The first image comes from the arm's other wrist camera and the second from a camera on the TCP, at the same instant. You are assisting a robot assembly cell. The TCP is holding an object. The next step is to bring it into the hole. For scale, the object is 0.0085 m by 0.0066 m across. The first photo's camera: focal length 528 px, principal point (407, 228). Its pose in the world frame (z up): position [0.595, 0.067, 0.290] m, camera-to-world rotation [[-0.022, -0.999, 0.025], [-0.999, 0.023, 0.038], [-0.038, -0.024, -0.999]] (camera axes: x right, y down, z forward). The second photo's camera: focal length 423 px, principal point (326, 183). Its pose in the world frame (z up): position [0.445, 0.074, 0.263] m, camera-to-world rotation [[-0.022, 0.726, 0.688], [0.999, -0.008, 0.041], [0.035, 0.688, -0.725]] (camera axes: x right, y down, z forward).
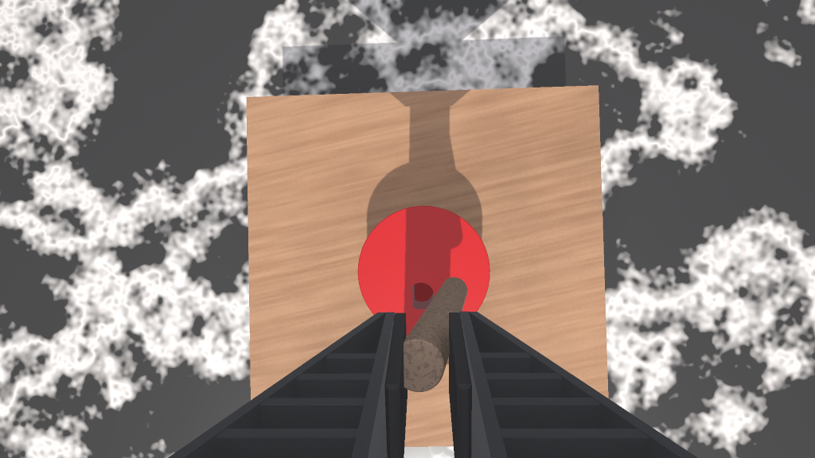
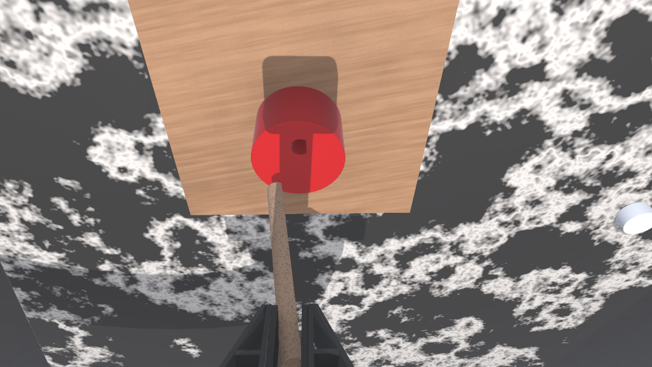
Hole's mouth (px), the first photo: (420, 296)
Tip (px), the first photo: (453, 290)
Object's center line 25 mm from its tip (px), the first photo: (447, 304)
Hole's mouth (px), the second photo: (300, 147)
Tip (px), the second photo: (276, 189)
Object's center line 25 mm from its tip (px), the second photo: (280, 228)
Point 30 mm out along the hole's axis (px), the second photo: (299, 189)
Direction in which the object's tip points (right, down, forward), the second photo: [-0.16, -0.64, 0.75]
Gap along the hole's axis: 25.3 mm
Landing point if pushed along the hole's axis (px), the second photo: (278, 153)
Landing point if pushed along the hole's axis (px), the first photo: (450, 284)
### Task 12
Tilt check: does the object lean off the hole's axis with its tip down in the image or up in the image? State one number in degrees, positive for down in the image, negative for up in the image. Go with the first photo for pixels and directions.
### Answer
-3
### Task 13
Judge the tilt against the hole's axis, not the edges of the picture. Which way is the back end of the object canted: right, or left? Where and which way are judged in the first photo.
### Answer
It's canted left.
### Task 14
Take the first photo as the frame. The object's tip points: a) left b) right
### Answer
b
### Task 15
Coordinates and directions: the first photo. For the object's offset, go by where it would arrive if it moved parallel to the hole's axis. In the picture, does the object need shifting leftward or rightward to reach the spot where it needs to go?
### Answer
It needs shifting leftward.
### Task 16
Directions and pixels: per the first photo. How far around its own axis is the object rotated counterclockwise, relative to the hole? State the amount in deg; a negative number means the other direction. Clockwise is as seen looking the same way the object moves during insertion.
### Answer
-1
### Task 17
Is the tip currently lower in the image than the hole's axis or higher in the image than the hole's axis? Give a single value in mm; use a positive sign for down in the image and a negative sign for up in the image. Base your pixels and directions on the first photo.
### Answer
-4.4
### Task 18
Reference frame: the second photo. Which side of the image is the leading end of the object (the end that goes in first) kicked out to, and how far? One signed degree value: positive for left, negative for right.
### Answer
7°
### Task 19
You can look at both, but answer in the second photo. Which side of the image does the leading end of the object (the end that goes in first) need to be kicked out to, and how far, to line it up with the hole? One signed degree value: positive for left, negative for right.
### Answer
-7°
